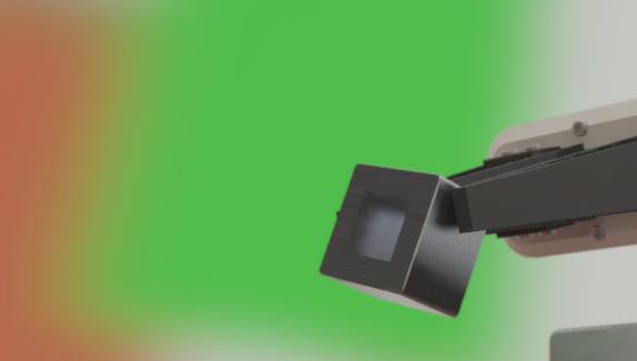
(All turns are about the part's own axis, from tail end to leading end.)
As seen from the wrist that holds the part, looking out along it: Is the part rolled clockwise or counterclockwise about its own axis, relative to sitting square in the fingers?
Counterclockwise
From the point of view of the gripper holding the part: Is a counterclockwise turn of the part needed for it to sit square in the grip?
No
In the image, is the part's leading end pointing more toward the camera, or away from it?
Toward
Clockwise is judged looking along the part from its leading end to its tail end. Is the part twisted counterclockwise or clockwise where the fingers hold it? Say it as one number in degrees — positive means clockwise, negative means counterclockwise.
+16
